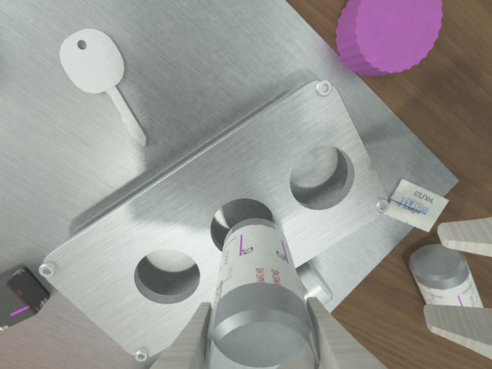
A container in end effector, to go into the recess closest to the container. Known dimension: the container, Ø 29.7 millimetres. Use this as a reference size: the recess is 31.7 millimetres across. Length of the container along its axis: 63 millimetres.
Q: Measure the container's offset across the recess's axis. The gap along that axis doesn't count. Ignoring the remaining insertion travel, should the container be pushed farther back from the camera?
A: No.
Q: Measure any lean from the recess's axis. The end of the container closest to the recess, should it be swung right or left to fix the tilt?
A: It should be swung left.
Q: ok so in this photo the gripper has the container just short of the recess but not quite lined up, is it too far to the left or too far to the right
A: too far to the right
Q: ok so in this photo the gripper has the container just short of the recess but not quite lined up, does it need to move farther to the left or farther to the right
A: farther to the left
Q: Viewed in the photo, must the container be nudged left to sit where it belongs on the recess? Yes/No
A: Yes
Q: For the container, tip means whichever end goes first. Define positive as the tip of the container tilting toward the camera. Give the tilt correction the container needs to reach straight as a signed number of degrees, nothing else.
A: 5
